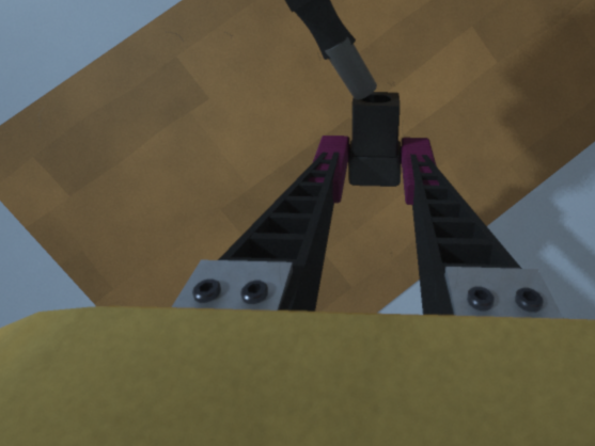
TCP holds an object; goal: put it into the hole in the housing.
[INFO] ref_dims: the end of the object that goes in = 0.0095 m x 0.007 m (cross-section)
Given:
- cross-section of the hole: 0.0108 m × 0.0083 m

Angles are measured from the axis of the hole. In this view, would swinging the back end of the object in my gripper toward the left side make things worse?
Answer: Yes
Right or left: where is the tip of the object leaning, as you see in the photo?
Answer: right
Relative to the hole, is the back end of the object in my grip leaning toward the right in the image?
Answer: No
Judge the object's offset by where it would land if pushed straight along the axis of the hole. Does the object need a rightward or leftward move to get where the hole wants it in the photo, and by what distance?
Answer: Rightward, 4 mm
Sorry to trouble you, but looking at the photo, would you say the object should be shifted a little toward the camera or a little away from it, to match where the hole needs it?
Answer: away
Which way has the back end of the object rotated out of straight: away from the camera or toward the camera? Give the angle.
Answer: Toward the camera, 19°
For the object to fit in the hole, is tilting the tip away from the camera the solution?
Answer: No
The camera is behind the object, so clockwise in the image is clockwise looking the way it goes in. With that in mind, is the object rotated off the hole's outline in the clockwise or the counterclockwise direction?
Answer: It's rotated off in the counterclockwise direction.
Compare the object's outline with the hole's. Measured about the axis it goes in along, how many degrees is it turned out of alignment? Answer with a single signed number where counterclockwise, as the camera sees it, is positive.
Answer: +16 degrees
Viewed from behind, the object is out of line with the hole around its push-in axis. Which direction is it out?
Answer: Counterclockwise
